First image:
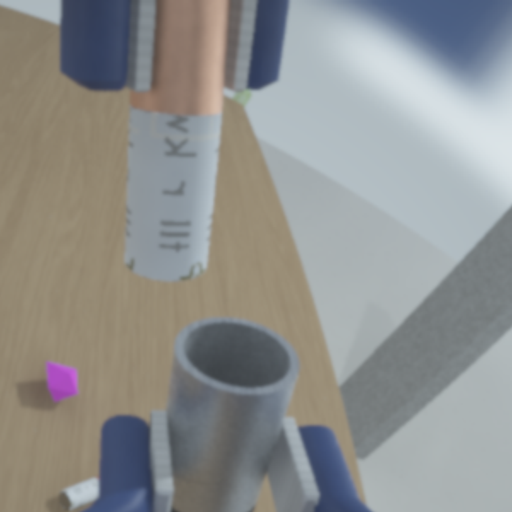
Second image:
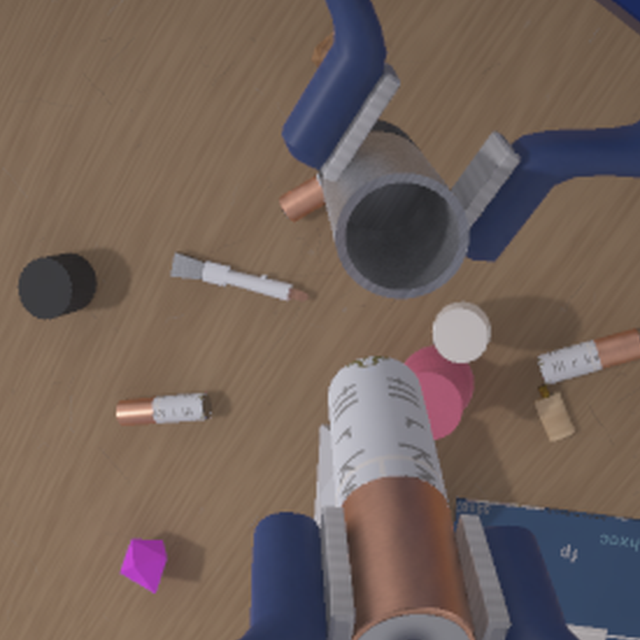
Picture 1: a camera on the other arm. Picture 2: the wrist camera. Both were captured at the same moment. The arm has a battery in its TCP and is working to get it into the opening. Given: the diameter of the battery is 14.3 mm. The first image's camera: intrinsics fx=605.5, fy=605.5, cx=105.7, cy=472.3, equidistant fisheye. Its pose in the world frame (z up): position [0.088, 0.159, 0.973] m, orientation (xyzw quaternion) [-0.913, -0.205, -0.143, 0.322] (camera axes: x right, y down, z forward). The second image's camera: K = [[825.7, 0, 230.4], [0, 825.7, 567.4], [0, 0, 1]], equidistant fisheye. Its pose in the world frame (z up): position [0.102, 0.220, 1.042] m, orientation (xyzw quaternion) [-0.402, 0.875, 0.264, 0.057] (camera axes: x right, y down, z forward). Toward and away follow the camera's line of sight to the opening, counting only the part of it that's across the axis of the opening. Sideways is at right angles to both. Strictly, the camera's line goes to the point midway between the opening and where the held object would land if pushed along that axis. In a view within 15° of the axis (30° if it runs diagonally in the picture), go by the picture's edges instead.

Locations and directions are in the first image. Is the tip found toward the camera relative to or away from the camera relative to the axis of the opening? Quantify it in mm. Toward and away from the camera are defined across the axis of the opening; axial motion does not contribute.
away, 21 mm
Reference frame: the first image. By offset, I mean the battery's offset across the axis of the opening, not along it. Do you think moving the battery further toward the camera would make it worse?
No
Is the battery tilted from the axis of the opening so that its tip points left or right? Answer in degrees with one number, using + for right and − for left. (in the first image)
+2
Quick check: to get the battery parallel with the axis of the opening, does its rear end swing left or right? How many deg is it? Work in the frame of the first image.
right, 2°
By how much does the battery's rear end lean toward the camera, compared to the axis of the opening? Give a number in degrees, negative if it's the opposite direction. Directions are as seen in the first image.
-3
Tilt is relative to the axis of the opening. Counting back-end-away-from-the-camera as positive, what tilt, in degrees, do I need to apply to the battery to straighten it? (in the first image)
-3 degrees
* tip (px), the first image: (165, 265)
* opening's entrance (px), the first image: (237, 352)
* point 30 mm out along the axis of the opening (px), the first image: (274, 160)
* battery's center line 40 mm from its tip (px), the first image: (179, 36)
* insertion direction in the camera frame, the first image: [-0.03, 0.67, 0.74]
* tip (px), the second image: (374, 395)
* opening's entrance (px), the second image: (403, 237)
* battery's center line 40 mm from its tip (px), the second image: (403, 586)
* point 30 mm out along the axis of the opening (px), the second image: (443, 326)
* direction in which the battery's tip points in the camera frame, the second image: [0.05, -0.71, 0.70]
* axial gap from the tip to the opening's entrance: 1 mm
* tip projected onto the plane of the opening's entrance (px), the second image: (373, 390)
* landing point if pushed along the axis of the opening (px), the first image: (164, 272)
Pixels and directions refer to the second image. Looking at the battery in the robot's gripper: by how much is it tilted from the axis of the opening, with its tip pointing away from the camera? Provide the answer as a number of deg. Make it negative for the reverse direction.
-3
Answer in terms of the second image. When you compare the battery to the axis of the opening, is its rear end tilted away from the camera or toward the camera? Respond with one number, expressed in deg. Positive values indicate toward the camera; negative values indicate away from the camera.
-3
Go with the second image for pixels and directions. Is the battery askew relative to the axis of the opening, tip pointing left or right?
right
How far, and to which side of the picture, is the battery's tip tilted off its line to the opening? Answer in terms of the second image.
2° to the right
